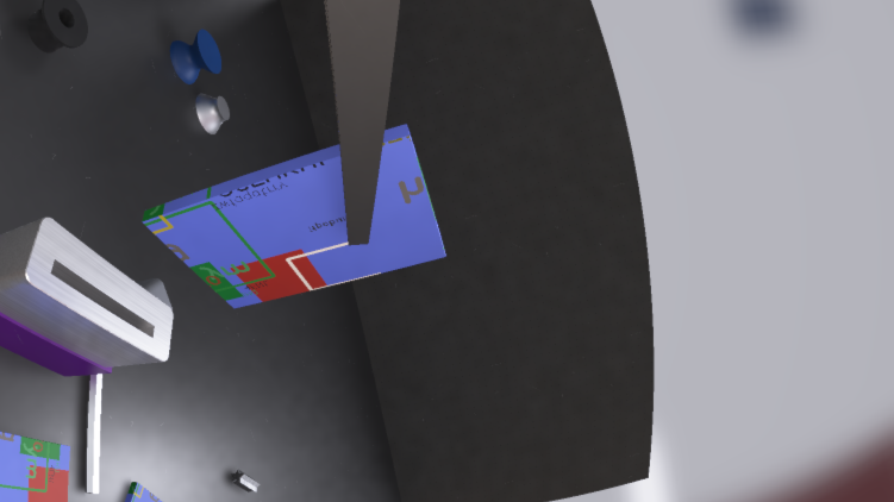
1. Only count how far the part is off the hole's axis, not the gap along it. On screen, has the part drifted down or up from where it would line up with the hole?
Up

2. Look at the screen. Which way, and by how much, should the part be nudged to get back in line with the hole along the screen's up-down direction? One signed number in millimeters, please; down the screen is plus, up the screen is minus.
+7 mm

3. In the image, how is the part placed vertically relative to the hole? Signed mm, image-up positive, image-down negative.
+7 mm

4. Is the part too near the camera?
No

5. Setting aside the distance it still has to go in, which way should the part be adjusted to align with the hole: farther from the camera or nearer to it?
Nearer

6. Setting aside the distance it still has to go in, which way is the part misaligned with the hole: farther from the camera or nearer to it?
Farther

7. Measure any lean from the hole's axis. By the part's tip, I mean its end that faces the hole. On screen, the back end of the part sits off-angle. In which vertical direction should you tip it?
Down

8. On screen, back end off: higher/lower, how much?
Higher, 3°

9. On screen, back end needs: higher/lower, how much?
Lower, 3°

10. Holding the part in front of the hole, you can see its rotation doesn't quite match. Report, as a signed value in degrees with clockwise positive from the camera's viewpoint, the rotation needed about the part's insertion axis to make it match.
-3 degrees
